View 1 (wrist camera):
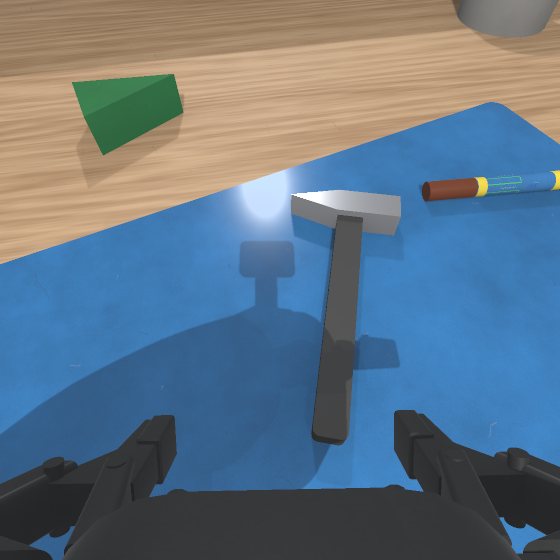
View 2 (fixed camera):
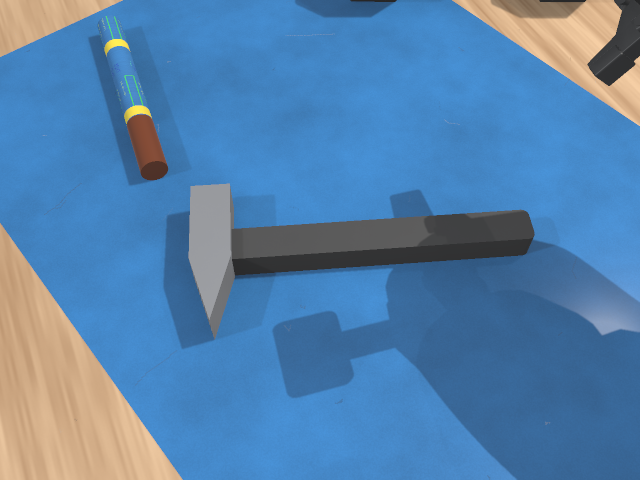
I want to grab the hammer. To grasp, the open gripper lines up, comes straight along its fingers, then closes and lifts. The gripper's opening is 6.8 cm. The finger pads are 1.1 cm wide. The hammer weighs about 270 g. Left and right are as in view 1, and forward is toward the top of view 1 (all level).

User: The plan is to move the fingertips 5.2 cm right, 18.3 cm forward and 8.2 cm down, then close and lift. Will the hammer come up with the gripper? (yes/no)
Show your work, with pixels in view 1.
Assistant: Open fingertips: (306, 202) and (395, 200)
Their height above the table: 2.4 cm
Way in: a finger hits the hammer at (397, 208).
Answer: no

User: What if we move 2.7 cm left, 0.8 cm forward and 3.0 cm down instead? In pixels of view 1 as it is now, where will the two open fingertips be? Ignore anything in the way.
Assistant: (129, 429) and (302, 425)

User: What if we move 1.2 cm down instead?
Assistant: (184, 442) and (385, 437)

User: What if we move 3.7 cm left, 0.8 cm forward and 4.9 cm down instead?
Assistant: (122, 437) and (279, 434)

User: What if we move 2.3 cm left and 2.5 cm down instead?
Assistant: (131, 448) and (315, 445)

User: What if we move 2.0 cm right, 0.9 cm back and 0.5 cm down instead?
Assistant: (238, 468) and (458, 464)

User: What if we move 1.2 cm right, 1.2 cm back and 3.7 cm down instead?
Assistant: (227, 490) and (408, 486)
